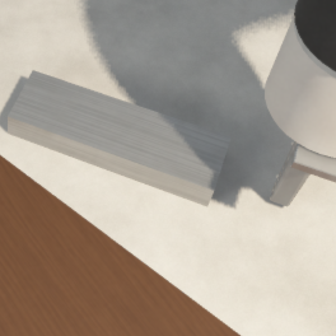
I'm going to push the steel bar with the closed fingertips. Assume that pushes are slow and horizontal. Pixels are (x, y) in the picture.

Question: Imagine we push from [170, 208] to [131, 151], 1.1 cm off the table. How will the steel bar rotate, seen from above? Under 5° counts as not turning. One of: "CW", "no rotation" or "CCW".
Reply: CCW
